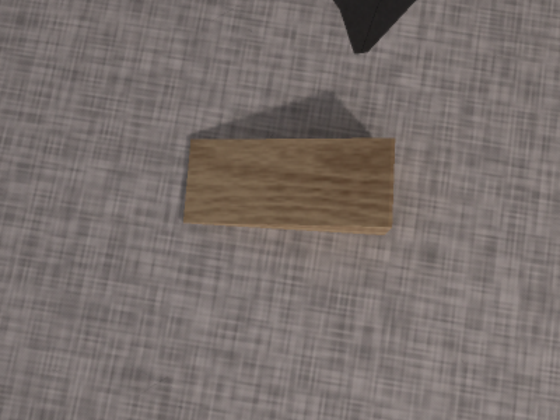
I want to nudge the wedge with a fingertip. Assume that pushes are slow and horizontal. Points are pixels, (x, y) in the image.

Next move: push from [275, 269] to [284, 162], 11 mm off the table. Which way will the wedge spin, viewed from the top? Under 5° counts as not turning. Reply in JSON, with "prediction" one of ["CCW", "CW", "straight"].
{"prediction": "CW"}

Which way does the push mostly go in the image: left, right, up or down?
up
